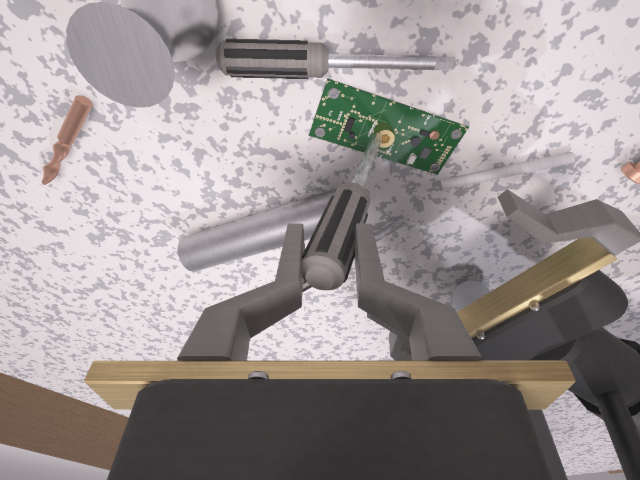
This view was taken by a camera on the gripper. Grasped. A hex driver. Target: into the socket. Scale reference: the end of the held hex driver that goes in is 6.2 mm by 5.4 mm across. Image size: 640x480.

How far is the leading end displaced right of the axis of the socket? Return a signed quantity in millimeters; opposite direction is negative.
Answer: -3.9
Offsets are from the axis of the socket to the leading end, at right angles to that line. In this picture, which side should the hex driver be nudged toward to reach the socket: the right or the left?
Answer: It should be nudged toward the right.
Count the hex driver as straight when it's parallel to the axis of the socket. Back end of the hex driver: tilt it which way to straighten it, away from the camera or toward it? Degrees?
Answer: Away from the camera, 10°
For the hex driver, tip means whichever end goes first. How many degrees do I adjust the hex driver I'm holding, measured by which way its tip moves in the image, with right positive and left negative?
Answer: -12°
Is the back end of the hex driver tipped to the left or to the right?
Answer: left
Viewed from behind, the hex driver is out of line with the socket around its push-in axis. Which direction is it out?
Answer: Counterclockwise
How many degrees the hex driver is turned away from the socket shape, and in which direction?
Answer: 19° counterclockwise
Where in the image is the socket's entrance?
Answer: (384, 139)
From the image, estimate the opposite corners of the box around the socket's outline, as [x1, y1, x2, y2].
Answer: [379, 134, 390, 143]
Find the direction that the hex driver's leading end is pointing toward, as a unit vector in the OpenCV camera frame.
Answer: [0.26, -0.60, 0.75]
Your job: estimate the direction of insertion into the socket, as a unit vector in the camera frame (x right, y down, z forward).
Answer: [0.01, -0.72, 0.70]
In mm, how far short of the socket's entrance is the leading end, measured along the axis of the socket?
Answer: 0.9 mm
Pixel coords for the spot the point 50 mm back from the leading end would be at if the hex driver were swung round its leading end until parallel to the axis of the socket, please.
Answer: (385, 194)
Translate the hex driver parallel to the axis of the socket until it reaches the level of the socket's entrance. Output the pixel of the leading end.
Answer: (377, 136)
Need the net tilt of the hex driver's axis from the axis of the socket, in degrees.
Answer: 16°
